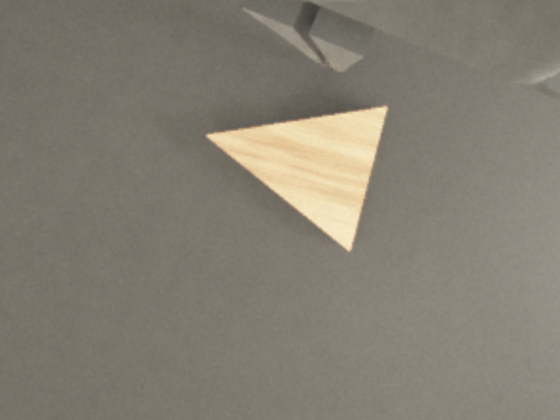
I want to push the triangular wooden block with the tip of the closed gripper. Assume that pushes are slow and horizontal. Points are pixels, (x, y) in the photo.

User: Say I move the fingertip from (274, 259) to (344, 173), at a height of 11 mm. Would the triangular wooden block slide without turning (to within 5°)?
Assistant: No.
